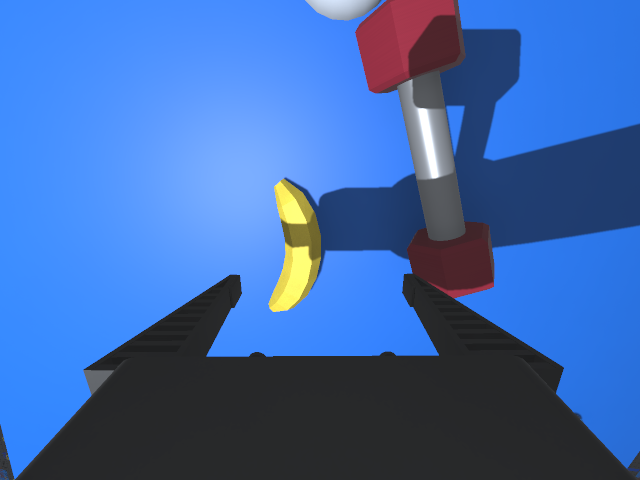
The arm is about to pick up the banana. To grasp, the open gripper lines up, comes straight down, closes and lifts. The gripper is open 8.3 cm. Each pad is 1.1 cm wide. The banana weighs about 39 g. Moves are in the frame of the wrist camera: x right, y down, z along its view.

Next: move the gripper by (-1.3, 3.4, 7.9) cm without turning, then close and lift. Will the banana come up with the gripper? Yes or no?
No
